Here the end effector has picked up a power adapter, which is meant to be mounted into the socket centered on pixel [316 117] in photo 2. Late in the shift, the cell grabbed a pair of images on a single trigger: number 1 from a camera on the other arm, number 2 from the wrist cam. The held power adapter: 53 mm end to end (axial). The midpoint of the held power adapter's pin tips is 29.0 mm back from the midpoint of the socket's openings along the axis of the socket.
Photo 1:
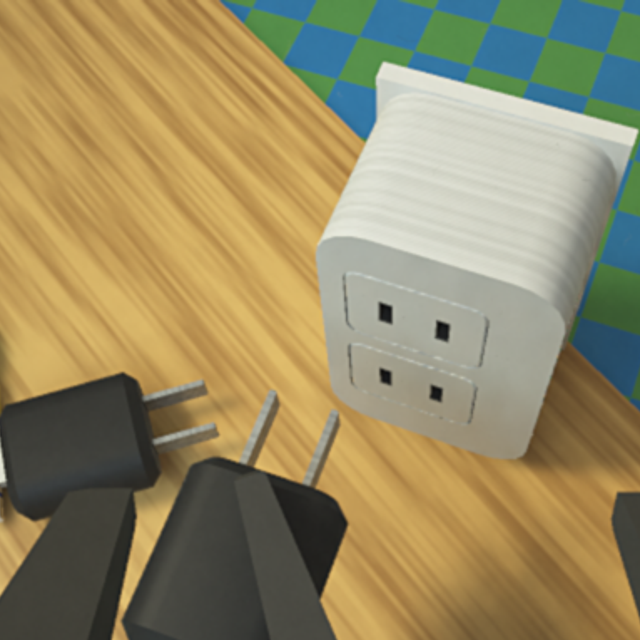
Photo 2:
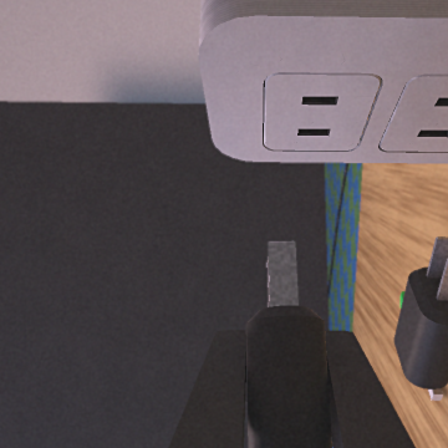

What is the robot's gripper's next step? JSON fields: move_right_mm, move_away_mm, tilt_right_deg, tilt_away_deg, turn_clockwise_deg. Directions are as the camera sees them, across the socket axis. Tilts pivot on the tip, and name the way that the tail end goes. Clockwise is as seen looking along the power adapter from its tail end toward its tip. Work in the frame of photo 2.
{"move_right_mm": 9.1, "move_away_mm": -11.2, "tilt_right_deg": -2, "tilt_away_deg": 1, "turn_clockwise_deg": 0}
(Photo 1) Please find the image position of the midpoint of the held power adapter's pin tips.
(306, 405)
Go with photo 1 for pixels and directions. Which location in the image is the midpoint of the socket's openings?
(413, 322)
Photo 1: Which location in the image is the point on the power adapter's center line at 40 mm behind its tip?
(226, 600)
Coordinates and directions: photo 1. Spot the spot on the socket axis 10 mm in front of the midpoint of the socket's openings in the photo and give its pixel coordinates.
(397, 362)
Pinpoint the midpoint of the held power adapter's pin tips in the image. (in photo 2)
(280, 251)
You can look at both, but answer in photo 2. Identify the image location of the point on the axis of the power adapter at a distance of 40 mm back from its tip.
(287, 422)
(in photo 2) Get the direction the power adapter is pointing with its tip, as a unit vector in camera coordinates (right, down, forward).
[-0.03, -0.96, 0.27]
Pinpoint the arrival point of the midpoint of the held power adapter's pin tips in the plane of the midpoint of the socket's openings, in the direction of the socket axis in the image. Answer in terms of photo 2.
(280, 144)
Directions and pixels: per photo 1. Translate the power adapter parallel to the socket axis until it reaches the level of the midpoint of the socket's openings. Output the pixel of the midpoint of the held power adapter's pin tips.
(359, 285)
